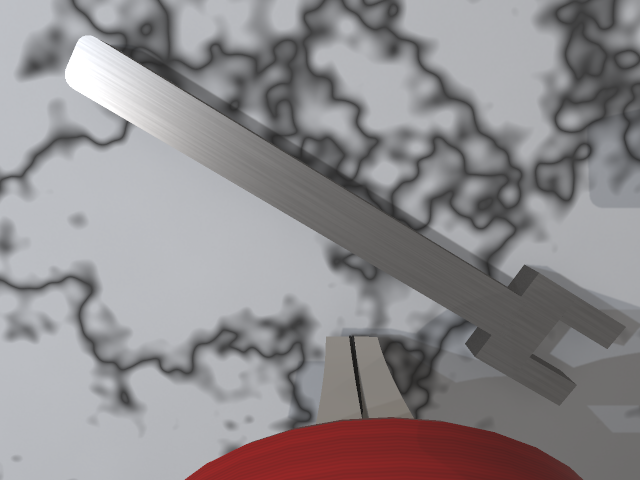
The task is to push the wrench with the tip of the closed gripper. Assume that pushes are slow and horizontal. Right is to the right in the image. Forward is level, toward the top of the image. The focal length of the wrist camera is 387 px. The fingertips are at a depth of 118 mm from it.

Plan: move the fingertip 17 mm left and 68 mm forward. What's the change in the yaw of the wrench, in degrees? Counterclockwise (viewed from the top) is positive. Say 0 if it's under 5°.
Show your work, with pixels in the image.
The push goes from (350, 353) to (292, 121).
In the image, it goes mostly up.
The center of mass is at (377, 236).
The push's line passes left of the center of mass.
Pushing up, left of the center of mass, turns it clockwise.
Answer: -18
